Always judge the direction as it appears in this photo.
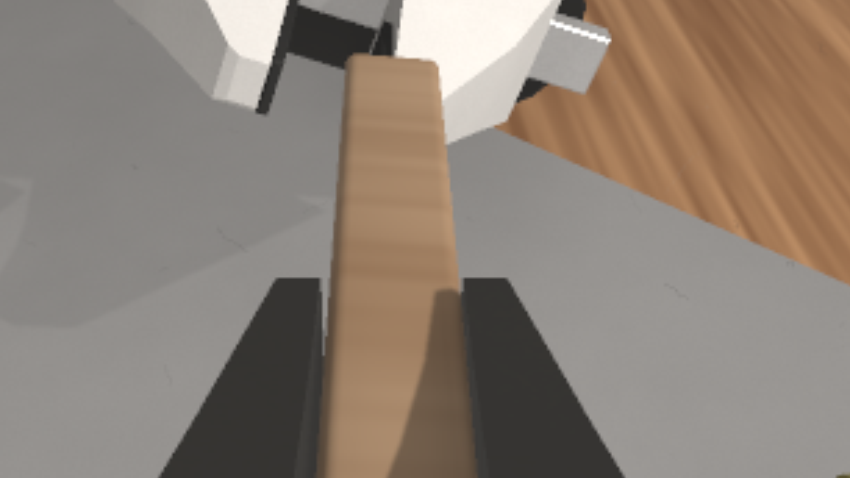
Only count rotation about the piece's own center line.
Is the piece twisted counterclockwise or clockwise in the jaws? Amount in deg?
5.3° clockwise
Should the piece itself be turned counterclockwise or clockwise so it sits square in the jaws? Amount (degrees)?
5.3° counterclockwise
